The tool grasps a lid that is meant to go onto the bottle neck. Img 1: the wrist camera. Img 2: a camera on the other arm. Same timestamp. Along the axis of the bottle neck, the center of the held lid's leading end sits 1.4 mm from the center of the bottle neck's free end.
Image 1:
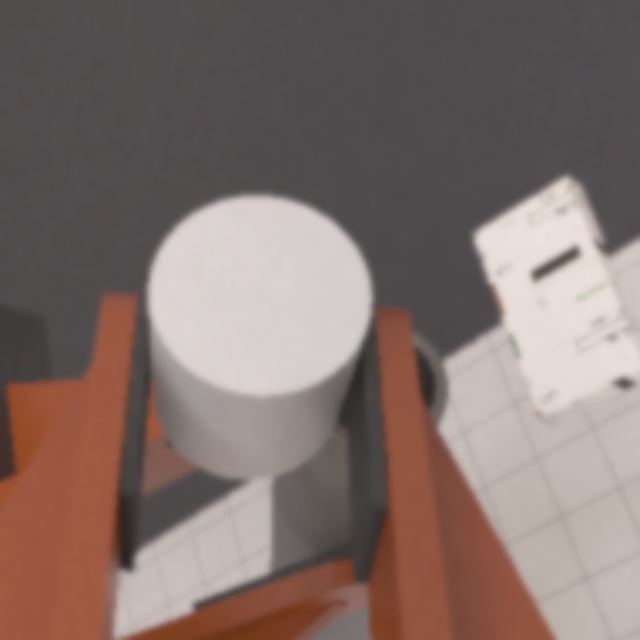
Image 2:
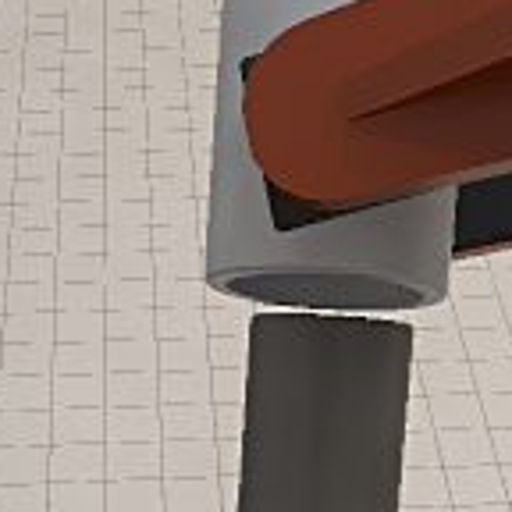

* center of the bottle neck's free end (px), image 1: (378, 384)
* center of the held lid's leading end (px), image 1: (246, 390)
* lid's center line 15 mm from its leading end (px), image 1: (254, 334)
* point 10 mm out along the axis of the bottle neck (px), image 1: (385, 349)
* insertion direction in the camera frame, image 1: [0.04, 0.40, 0.92]
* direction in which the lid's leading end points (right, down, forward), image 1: [-0.03, 0.41, 0.91]
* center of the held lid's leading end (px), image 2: (325, 292)
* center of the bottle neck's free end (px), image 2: (332, 320)
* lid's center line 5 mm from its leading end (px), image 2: (329, 235)
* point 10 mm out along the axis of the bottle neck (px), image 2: (340, 218)
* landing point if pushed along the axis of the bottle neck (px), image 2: (323, 307)
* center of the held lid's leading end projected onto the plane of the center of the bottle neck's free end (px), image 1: (246, 395)
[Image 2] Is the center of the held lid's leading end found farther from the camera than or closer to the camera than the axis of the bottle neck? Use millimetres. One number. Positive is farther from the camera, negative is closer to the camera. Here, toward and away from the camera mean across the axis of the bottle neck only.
-15.5
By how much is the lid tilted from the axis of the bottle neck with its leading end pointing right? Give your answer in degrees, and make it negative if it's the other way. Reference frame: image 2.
0
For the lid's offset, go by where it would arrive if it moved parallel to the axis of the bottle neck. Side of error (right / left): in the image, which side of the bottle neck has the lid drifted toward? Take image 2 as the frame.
Left
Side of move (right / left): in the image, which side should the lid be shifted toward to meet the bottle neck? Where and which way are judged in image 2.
Right
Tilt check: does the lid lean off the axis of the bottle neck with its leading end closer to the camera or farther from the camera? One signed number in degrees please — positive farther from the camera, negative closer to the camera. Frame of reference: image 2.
-4
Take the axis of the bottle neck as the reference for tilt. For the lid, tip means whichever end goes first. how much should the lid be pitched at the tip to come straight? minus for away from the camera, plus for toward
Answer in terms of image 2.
-4°
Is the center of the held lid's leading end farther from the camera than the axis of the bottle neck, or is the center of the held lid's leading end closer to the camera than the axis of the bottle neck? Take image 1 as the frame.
closer
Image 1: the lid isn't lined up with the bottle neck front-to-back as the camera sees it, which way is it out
forward, toward the camera
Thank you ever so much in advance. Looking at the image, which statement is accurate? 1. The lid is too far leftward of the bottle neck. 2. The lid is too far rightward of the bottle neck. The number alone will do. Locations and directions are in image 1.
1
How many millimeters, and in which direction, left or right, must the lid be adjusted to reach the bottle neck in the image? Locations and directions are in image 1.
15.3 mm, right
